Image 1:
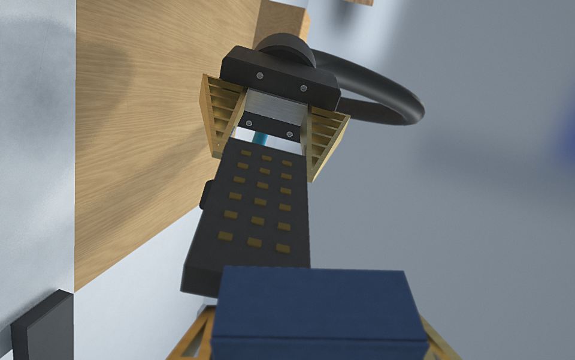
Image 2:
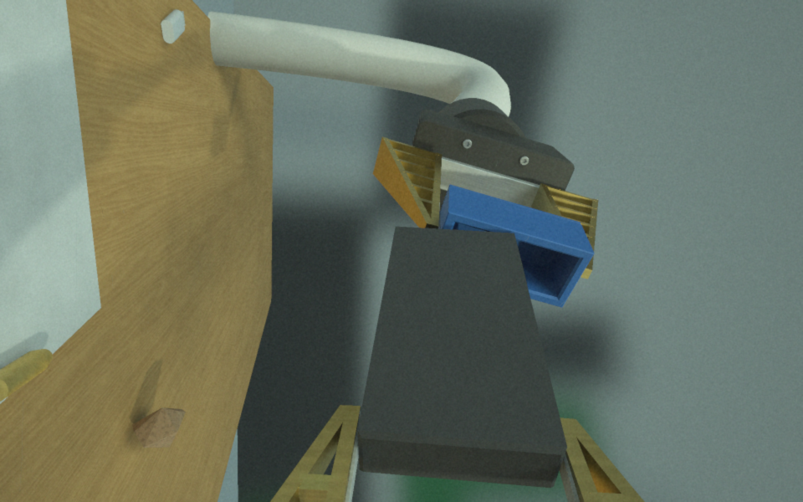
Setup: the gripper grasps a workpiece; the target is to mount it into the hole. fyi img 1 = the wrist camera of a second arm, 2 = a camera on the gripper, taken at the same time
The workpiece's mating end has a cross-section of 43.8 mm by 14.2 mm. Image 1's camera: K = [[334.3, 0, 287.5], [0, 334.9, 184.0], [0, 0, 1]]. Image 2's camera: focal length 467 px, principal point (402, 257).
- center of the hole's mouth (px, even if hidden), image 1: (311, 294)
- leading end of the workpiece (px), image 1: (244, 293)
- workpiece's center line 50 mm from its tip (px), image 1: (258, 202)
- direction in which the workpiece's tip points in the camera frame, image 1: [-0.02, 0.58, -0.81]
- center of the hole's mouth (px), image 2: (508, 262)
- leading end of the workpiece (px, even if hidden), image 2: (452, 244)
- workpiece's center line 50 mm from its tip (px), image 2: (455, 334)
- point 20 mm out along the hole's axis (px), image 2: (513, 293)
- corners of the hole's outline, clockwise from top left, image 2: (455, 223), (580, 259), (557, 298), (439, 265)
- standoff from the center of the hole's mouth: 0.7 mm
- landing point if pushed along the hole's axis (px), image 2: (452, 243)
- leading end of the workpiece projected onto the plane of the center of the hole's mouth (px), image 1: (244, 295)
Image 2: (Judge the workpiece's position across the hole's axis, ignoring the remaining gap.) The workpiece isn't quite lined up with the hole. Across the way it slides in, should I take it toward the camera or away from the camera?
away
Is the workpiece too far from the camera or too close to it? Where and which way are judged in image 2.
Too close to the camera, by 10.3 mm.
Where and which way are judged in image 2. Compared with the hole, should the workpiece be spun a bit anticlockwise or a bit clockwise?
clockwise
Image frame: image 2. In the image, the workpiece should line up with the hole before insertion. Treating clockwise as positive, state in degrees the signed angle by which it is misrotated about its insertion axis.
-14°
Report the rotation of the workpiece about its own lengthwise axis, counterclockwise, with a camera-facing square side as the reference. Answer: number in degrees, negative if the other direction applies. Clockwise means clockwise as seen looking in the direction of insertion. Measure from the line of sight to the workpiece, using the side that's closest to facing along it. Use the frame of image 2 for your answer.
-6
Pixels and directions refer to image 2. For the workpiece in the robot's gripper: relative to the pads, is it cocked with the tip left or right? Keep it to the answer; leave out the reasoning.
right
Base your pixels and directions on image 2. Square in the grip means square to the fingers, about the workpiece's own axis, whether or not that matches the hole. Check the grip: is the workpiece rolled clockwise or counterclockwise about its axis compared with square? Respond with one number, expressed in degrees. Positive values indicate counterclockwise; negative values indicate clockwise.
0
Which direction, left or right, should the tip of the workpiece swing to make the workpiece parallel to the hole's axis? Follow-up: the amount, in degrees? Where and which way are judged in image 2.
right, 1°
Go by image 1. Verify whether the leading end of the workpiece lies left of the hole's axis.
yes
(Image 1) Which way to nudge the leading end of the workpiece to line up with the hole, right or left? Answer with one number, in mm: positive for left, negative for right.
-22.7
